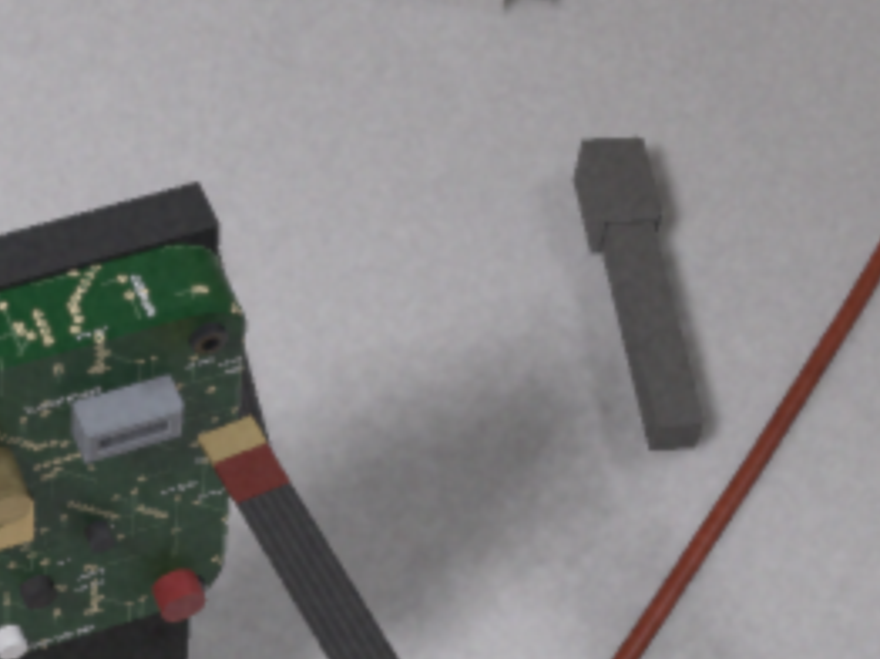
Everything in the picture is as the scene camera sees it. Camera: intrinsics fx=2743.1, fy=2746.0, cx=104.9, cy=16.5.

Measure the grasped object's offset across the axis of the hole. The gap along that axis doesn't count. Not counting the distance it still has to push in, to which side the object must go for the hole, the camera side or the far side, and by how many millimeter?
To the camera side, 4.3 mm.
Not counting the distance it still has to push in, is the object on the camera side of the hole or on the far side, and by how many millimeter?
On the far side, 4.3 mm.
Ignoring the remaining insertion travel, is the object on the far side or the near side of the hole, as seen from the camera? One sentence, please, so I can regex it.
It is on the far side.
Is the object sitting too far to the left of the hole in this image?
No
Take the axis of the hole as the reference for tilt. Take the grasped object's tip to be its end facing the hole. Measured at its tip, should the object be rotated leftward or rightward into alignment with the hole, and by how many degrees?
Rightward, 6°
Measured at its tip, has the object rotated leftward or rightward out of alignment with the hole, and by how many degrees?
Leftward, 6°
